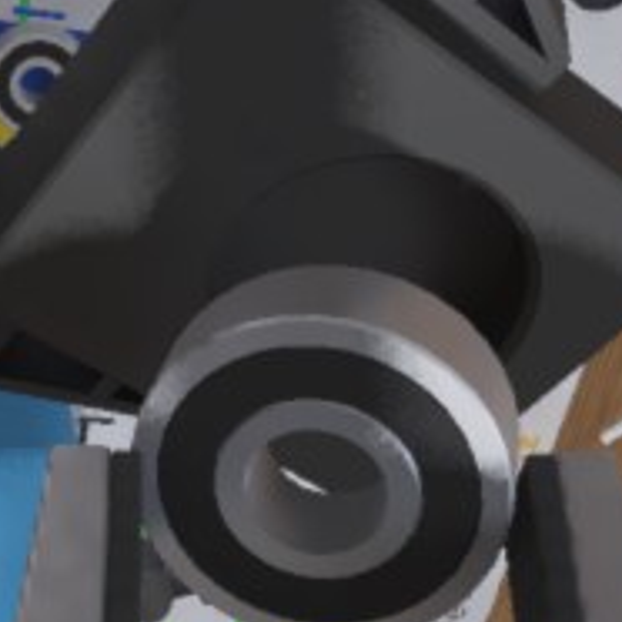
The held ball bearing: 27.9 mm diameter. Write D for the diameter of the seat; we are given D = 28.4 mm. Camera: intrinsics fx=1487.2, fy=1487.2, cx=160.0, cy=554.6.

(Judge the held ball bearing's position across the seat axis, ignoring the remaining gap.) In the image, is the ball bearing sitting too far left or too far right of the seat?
Left
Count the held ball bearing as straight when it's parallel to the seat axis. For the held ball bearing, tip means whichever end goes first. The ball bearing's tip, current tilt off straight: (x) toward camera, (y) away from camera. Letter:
y
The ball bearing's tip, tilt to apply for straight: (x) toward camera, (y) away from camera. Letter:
x
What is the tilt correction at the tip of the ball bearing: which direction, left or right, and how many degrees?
Left, 11°
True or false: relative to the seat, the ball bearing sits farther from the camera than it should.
False
